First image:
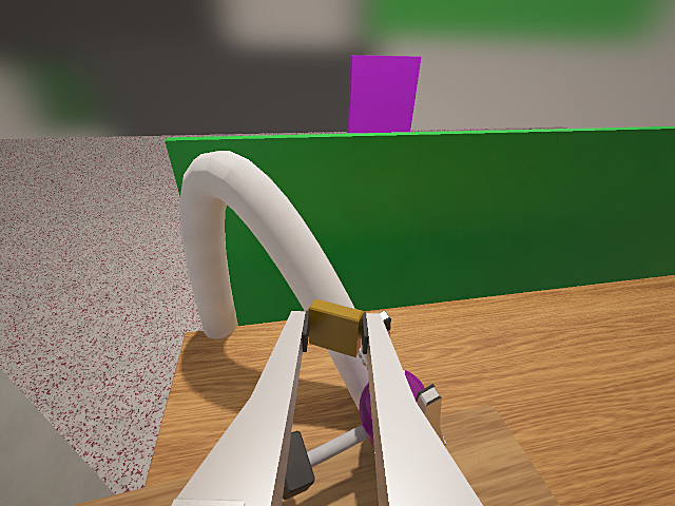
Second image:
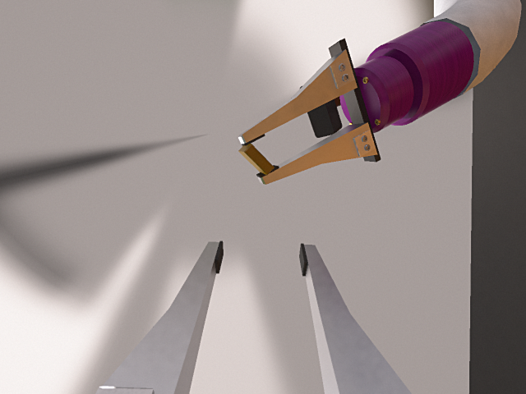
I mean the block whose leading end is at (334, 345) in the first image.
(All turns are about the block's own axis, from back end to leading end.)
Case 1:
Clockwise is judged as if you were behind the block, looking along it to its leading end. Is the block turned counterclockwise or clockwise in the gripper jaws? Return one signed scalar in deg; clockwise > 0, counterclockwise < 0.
20

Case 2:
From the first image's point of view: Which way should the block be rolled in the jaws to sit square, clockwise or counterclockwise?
Counterclockwise

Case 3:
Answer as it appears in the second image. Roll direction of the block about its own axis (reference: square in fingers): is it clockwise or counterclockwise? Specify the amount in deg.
Counterclockwise, 20°

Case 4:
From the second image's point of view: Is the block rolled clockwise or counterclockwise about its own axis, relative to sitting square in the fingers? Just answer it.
Counterclockwise
